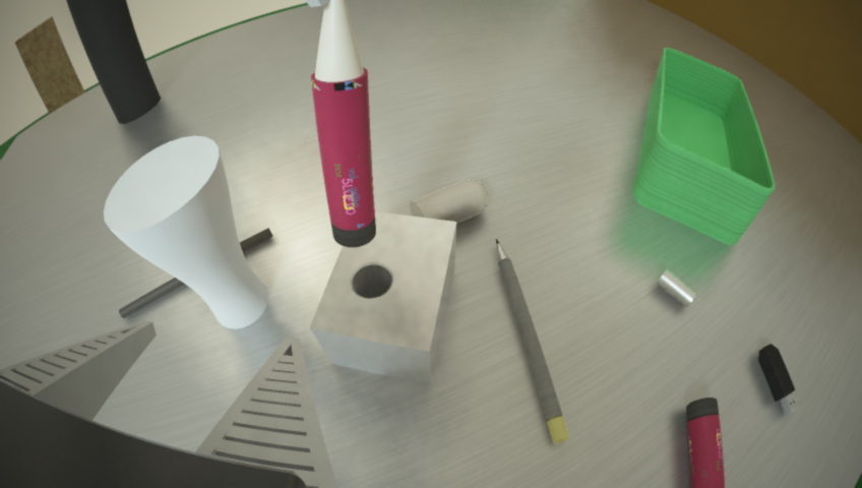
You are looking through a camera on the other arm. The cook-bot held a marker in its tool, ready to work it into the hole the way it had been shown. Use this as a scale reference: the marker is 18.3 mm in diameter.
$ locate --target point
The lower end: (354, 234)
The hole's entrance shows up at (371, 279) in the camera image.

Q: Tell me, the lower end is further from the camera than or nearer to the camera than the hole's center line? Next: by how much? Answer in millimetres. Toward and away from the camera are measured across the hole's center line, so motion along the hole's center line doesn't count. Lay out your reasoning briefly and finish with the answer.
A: Lower end at (354, 234), hole at (371, 279)
Gap along the axis ≈ 28.2 mm
Pushed straight in, it lands at (365, 272)
Its miss has a component of 8.3 px further from the camera
Scale that way ≈ 1.72 px/mm
Offset = 8.3 / 1.72 = 4.8 mm
=> 4.8 mm further
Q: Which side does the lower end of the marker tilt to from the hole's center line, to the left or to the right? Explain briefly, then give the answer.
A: Lower end at (354, 234)
50 mm back along its center line: (343, 125)
If it were straight, that would be at (330, 134)
The difference has a component of 14.9 px to the right
At about 2.98 px/mm, that's 14.9 / 2.98 = 5.0 mm
Its back end leans asin(5.0 / 50) = 6° that way, so its lower end points to the left
=> left
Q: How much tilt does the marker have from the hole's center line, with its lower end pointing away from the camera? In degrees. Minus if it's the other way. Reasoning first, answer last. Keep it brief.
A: Lower end at (354, 234)
50 mm back along its center line: (343, 125)
If it were straight, that would be at (330, 134)
The difference has a component of 7.3 px further from the camera
At about 1.55 px/mm, that's 7.3 / 1.55 = 4.7 mm
Its back end leans asin(4.7 / 50) = 5° that way, so its lower end points nearer to the camera
=> -5
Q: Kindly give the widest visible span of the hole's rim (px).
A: 40
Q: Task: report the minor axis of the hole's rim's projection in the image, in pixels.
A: 33
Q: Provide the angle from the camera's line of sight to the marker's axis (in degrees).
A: 48
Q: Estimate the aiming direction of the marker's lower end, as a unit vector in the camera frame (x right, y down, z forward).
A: [-0.04, 0.72, 0.69]
